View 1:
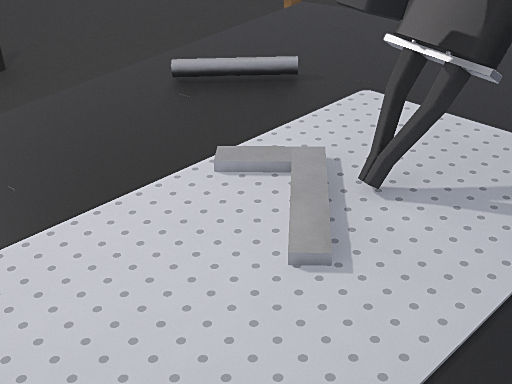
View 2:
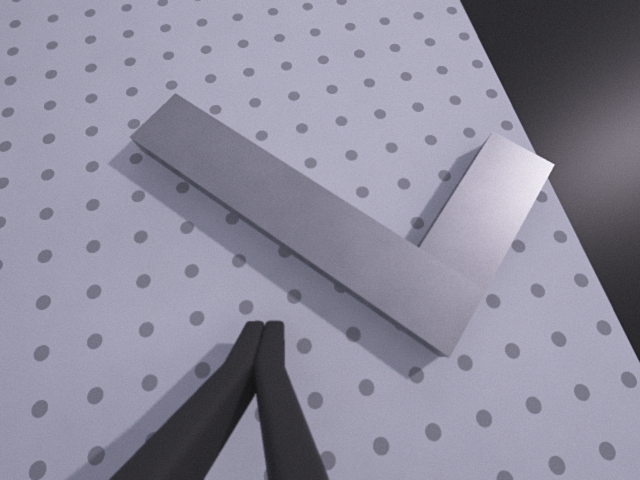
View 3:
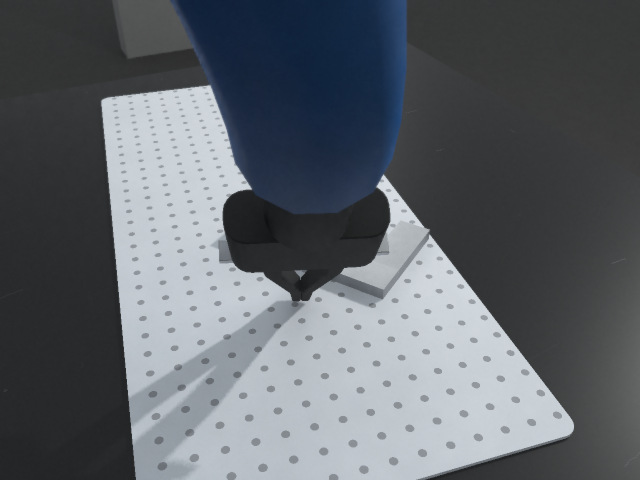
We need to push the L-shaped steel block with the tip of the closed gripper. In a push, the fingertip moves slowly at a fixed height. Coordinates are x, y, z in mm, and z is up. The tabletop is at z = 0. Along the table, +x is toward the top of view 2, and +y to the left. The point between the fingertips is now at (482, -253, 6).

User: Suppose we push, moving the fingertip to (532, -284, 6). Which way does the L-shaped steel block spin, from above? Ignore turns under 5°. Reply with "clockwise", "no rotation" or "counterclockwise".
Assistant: no rotation
